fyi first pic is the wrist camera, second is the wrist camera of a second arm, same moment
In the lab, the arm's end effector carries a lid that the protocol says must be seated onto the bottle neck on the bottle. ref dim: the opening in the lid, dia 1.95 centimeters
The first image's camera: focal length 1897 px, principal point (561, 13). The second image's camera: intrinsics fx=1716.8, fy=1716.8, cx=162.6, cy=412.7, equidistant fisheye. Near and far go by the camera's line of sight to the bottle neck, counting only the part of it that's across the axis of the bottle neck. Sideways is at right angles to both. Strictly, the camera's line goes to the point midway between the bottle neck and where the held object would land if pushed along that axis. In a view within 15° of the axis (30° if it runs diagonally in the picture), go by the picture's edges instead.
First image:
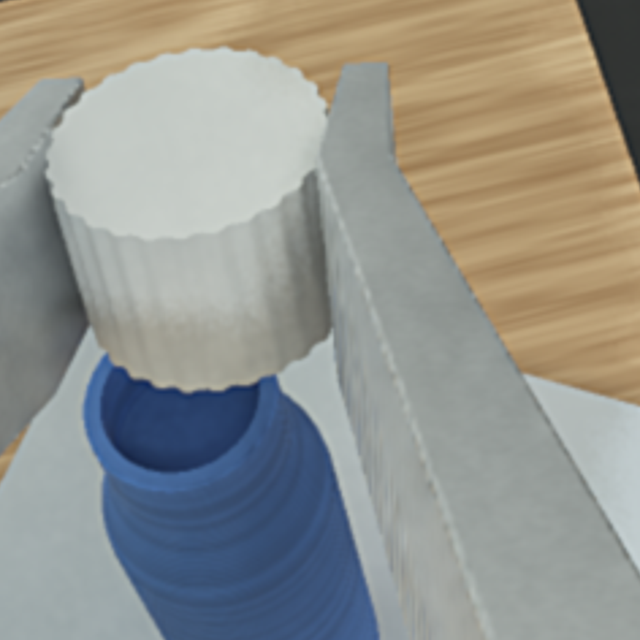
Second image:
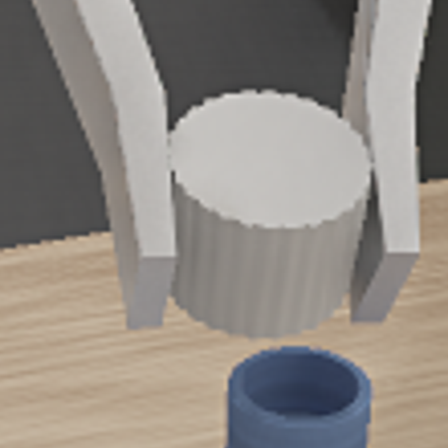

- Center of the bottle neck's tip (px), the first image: (179, 397)
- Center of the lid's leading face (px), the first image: (223, 288)
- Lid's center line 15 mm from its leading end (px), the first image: (194, 164)
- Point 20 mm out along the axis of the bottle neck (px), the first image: (139, 300)
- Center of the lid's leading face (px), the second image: (254, 268)
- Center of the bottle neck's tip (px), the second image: (300, 383)
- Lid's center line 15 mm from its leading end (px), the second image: (267, 176)
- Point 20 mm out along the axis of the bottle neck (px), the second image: (308, 246)
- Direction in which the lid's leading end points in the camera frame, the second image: [-0.06, 0.64, 0.77]
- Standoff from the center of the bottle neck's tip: 18 mm
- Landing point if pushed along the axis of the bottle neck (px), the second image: (248, 394)
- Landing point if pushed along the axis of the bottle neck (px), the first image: (253, 377)

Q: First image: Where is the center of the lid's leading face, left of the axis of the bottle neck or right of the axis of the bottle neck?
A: Right

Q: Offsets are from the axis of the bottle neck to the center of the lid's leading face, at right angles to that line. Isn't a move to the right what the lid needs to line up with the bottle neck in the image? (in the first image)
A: No

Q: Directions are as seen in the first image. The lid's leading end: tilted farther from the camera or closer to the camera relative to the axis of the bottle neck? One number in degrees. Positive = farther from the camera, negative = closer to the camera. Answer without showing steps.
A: -15

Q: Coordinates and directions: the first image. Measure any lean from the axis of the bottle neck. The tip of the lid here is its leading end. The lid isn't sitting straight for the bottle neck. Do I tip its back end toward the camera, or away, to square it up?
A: Toward

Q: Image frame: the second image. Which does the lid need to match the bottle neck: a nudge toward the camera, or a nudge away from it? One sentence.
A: It needs a nudge away from the camera.
